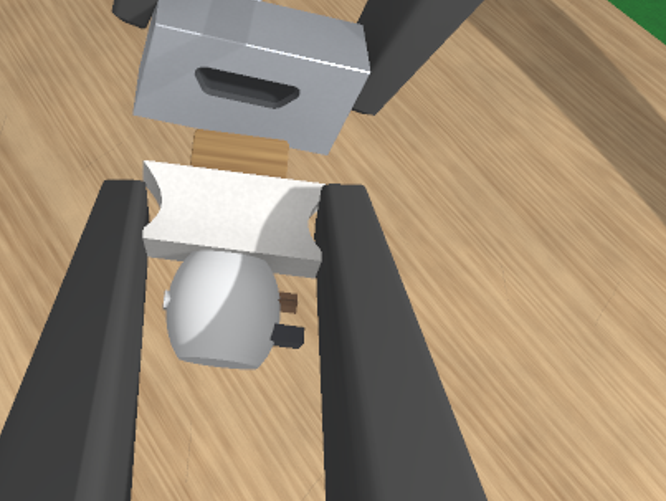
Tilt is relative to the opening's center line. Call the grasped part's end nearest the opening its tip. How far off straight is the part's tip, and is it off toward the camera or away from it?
20°, toward the camera
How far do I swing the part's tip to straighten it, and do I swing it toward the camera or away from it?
20°, away from the camera
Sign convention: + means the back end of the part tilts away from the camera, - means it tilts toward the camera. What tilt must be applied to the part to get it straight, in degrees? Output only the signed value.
-20
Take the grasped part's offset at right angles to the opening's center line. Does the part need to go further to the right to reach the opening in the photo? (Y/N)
Y
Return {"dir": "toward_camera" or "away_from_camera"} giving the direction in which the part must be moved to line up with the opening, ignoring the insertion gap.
{"dir": "toward_camera"}
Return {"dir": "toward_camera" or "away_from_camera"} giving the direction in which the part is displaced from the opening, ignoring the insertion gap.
{"dir": "away_from_camera"}
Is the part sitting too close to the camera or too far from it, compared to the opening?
Too far
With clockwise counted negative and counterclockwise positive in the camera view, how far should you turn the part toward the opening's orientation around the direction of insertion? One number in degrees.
-8°
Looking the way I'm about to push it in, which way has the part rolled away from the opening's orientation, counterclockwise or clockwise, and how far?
Counterclockwise, 8°.
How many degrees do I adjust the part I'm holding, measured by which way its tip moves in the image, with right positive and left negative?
-5°
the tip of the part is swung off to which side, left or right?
right
